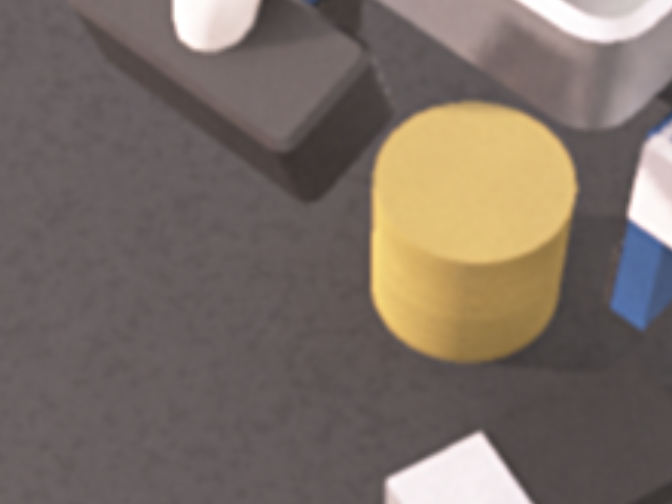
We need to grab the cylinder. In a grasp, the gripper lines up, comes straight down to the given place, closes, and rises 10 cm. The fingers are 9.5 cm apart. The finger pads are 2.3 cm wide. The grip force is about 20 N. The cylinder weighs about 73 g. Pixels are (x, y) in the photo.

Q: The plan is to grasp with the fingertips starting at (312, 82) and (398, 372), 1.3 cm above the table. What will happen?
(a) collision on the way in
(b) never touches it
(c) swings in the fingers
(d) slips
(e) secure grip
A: d
